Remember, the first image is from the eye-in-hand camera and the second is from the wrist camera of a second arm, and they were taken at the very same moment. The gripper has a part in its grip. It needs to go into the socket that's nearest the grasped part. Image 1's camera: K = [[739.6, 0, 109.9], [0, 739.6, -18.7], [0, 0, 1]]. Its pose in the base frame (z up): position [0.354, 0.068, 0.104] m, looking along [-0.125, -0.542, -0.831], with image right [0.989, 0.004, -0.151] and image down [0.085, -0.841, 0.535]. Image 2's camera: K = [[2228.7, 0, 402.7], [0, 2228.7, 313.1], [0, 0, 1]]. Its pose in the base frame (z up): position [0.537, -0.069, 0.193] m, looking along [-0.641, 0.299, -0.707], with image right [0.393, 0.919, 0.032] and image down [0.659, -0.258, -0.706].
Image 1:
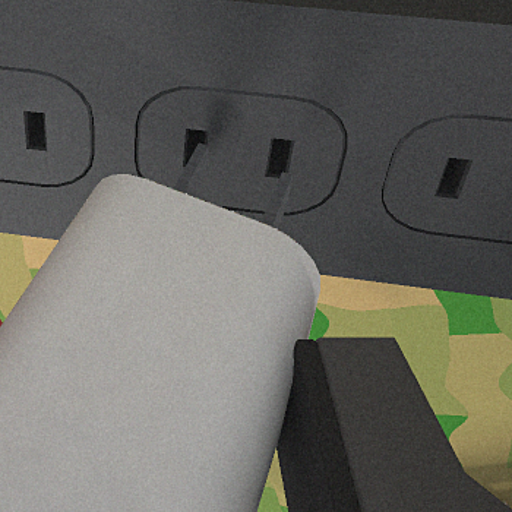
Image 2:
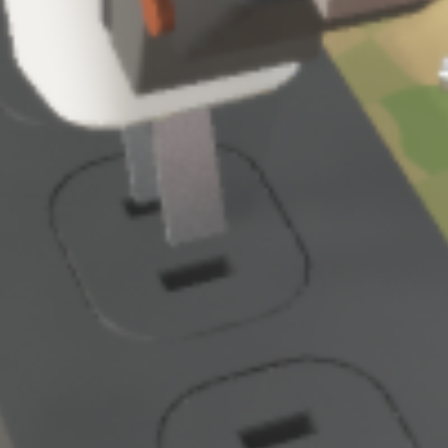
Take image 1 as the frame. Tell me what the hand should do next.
Swing the part's back end 18.2 deg right, pivoting on its leading end. Shift the part 0.9 mm left. Then slide it straight in.
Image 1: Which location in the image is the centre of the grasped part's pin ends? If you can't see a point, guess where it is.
[243, 172]
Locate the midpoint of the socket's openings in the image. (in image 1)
[237, 154]
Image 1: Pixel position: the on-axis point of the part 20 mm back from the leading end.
[193, 277]
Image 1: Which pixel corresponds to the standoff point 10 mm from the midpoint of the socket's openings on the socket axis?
[236, 205]
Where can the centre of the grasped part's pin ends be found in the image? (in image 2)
[179, 218]
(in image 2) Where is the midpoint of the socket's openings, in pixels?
[177, 236]
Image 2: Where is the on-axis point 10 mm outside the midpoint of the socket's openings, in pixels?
[174, 169]
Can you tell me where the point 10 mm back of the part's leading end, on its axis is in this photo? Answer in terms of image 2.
[167, 135]
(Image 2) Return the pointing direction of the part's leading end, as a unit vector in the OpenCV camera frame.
[0.09, 0.88, 0.47]
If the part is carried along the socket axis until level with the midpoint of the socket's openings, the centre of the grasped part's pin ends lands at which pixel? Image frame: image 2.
[181, 241]
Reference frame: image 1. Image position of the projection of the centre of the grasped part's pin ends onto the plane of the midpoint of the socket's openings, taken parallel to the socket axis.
[243, 154]
